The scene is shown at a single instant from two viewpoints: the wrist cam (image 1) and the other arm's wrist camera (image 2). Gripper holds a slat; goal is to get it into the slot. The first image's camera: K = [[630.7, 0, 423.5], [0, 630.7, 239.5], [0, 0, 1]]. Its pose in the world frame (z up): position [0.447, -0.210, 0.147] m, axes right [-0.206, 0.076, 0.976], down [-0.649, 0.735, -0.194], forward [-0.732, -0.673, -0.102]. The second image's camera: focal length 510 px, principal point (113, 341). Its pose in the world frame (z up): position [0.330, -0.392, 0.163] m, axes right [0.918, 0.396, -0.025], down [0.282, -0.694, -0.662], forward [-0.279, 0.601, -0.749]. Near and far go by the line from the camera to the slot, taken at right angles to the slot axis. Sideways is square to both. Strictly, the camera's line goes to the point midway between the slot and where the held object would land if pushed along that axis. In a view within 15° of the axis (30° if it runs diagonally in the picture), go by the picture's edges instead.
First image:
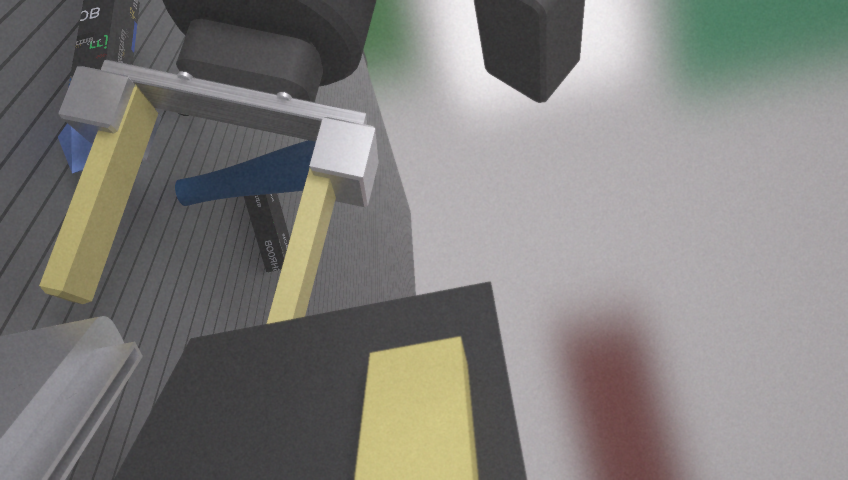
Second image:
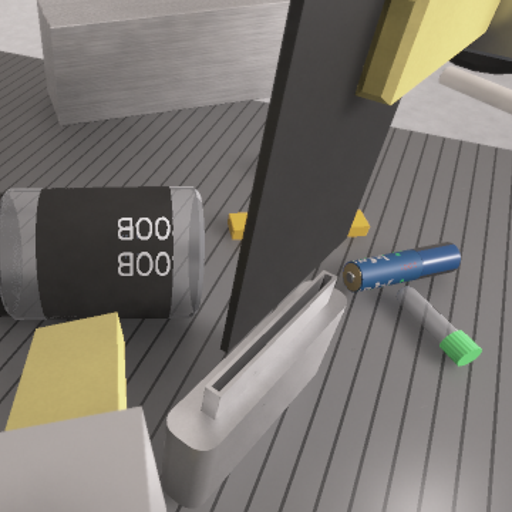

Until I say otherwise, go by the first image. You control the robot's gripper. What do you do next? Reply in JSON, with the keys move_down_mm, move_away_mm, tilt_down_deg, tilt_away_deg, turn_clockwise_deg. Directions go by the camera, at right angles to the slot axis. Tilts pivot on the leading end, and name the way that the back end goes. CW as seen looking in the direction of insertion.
{"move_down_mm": 0.0, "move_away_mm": -0.1, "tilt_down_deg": 0, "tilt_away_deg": 0, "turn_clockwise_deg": 0}
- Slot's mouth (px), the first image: (79, 439)
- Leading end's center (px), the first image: (145, 428)
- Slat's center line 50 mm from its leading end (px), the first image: (365, 389)
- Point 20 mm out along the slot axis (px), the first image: (163, 424)
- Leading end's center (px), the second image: (289, 288)
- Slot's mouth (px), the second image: (277, 326)
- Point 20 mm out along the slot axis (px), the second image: (293, 276)
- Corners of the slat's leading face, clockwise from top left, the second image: (221, 348), (339, 236), (345, 239), (228, 352)
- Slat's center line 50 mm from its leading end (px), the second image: (346, 108)
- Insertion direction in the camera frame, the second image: [0.02, 0.66, 0.75]
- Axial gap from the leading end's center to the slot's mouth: 15.6 mm
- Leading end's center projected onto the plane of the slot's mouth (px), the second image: (277, 326)
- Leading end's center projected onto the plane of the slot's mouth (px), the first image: (79, 439)

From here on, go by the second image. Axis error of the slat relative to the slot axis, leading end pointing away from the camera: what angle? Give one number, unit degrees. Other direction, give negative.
0
